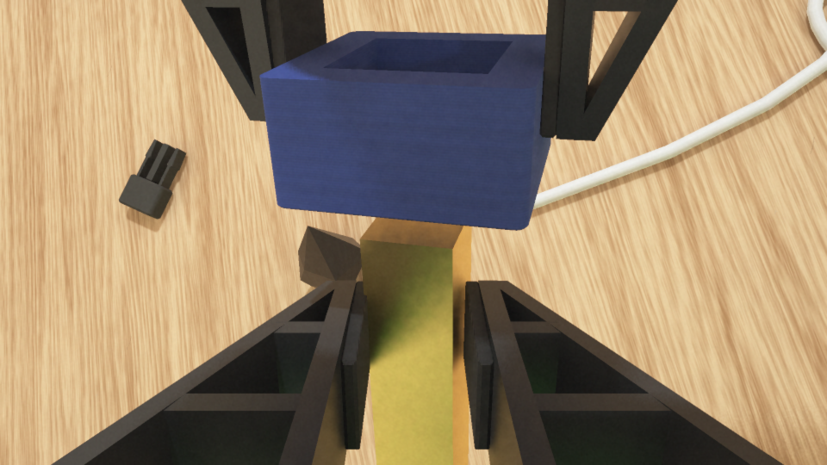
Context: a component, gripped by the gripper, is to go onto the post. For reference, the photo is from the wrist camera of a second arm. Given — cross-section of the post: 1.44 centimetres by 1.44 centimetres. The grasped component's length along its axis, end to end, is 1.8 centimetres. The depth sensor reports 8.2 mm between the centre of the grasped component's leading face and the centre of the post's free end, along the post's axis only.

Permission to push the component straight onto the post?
Yes. It's lined up and straight, so slide it straight on.
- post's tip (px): (418, 223)
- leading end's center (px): (427, 172)
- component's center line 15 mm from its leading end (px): (425, 73)
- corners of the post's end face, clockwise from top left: (388, 201), (471, 208), (452, 249), (359, 239)
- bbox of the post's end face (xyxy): [359, 201, 471, 249]
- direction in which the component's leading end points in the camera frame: [0.03, 0.89, 0.45]
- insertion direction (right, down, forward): [0.03, 0.89, 0.45]
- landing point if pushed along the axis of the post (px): (428, 220)
